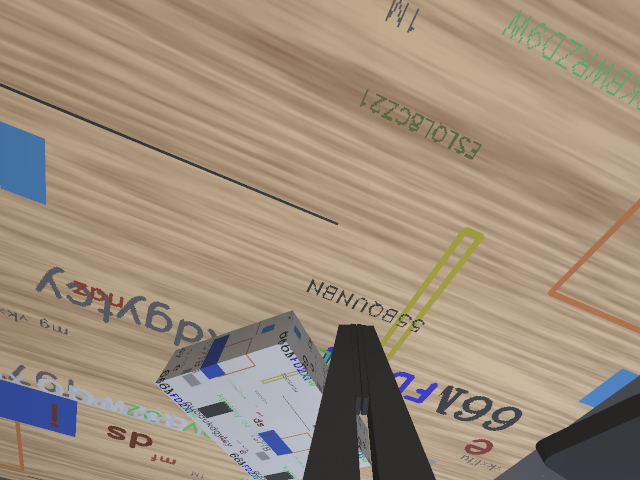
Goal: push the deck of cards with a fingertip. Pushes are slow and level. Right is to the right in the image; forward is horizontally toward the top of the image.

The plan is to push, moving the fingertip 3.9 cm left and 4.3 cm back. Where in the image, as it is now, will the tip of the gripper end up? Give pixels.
(268, 396)

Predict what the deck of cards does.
It slides, and turns counterclockwise by about 20° (seen from above).
